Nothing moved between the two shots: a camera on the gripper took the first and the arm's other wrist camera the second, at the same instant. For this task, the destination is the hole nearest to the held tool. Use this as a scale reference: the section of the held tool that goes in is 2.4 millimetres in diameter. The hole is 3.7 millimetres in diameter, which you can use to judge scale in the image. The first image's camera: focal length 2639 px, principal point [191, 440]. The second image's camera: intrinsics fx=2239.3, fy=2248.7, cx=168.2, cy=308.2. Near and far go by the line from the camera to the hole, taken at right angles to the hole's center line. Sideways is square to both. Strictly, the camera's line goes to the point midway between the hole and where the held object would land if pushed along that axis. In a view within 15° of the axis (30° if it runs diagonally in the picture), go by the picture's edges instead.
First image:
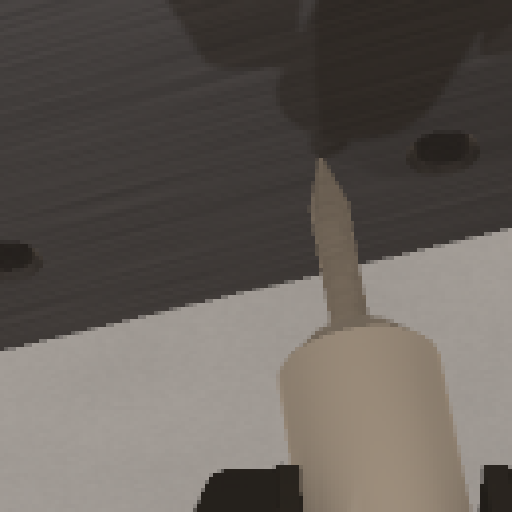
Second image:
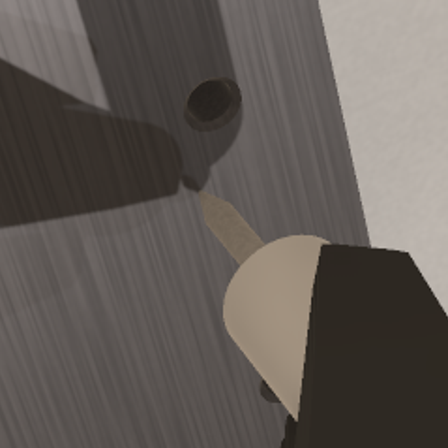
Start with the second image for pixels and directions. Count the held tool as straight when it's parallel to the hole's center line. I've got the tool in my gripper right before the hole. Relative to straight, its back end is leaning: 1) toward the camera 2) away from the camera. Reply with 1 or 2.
1
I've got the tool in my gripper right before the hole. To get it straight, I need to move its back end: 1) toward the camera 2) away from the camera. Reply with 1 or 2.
2
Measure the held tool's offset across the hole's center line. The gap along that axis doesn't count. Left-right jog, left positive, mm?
-5 mm
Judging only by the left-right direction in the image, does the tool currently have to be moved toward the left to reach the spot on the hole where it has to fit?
No
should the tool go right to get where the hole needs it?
yes
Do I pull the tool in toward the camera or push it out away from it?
Pull it in toward the camera, 6 mm.
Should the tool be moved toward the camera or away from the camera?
toward the camera
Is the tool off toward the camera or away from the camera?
away from the camera
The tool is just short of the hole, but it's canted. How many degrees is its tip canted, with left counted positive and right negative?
+3°
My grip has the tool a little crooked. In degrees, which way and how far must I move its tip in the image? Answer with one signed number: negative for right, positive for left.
-3°
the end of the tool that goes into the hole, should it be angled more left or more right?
right
